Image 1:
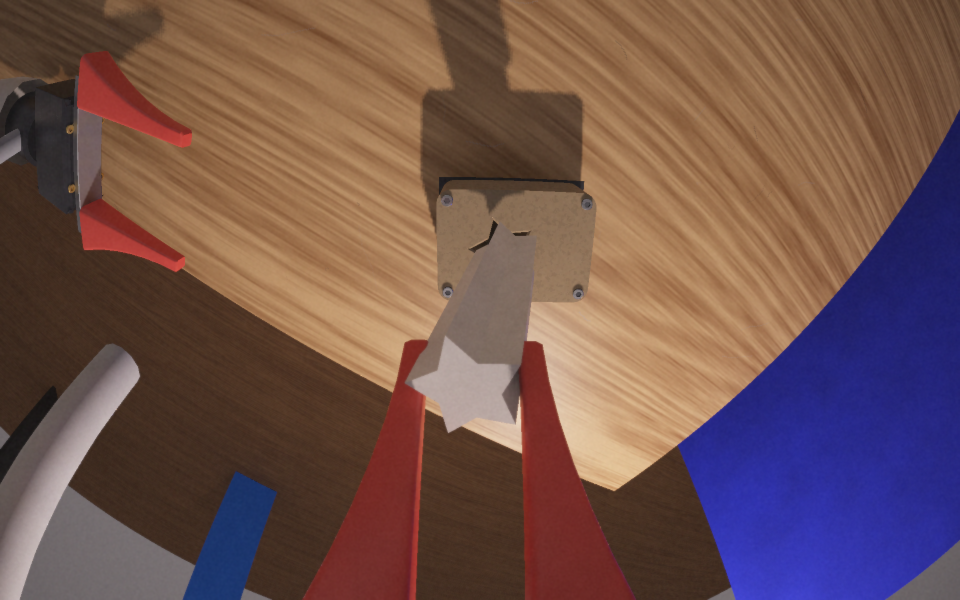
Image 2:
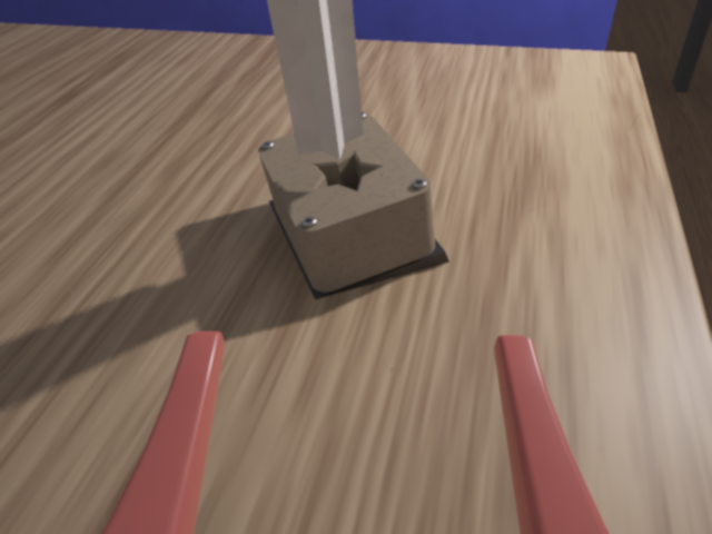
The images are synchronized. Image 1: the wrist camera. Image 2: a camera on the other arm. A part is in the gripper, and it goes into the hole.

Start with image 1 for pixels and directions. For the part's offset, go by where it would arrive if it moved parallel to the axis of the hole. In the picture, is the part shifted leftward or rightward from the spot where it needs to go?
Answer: It's shifted rightward.

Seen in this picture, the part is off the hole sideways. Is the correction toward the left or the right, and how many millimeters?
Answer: Toward the left, 2.9 mm

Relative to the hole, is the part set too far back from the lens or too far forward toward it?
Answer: Too far forward toward the lens, 3.4 mm.

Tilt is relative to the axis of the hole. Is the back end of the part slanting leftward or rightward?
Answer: It slants leftward.

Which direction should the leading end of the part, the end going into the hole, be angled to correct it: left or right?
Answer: left
